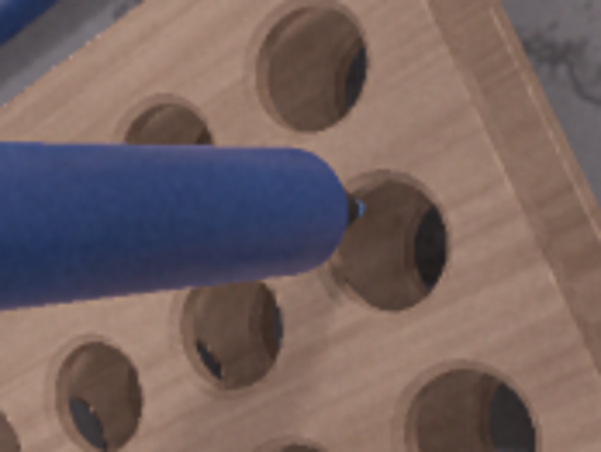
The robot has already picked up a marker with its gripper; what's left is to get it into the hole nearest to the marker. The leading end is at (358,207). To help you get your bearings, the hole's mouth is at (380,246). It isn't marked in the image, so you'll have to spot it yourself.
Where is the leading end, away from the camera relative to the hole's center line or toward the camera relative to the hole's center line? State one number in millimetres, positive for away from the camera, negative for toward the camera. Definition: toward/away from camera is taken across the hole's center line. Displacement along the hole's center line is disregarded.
+1.3
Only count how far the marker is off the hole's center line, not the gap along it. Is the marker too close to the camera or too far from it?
Too far
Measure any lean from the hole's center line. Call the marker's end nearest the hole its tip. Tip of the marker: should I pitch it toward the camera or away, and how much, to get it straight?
Toward, 5°
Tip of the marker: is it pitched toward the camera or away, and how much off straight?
Away, 5°
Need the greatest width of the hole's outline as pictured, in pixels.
134
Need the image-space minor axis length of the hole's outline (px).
121
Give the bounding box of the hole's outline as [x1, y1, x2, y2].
[321, 179, 443, 313]
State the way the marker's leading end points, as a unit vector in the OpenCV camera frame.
[0.63, -0.05, 0.77]
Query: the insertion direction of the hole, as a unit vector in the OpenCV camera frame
[0.69, 0.00, 0.72]
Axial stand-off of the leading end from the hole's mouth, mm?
3.8 mm
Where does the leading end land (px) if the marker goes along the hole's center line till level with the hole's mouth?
(373,208)
